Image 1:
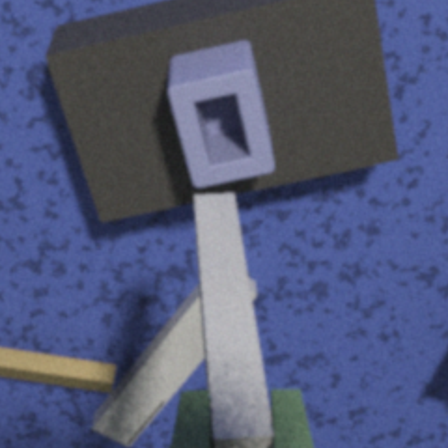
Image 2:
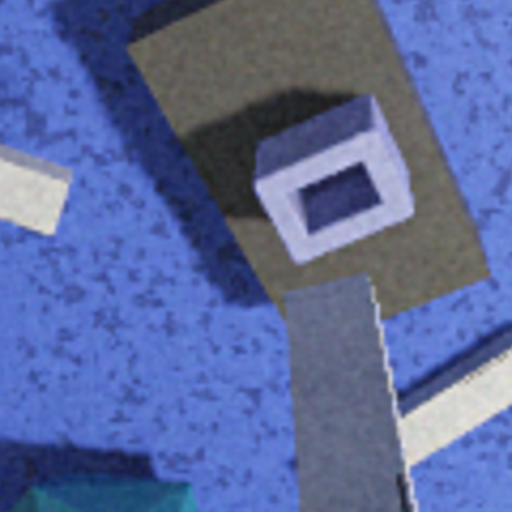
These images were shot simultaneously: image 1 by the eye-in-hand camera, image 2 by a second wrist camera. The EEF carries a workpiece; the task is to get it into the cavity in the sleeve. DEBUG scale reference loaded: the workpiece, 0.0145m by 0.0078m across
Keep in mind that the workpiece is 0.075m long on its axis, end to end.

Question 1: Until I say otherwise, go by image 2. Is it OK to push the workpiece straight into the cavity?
No. Swing the workpiece's tail end 3° left, pivoting on its tip. Twist it 12° counterclockwise, as seen from its tail end. Shift the workpiece 1 mm right and 2 mm to the far side. Then guide it straight in.
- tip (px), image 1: [215, 227]
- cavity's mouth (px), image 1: [222, 131]
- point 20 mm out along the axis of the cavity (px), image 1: [224, 169]
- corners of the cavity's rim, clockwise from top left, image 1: [193, 103], [235, 94], [250, 158], [209, 166]
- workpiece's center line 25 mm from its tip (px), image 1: [222, 290]
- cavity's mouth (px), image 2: [334, 199]
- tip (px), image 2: [331, 301]
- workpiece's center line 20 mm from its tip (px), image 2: [340, 370]
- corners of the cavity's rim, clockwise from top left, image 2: [285, 194], [361, 161], [382, 203], [307, 235]
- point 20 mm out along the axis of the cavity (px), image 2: [335, 245]
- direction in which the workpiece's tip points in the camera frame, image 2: [-0.08, -0.59, 0.81]
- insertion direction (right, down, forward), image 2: [-0.02, -0.56, 0.83]
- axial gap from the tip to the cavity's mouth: 45 mm
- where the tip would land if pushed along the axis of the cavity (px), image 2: [328, 190]
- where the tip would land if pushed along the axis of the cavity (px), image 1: [213, 133]
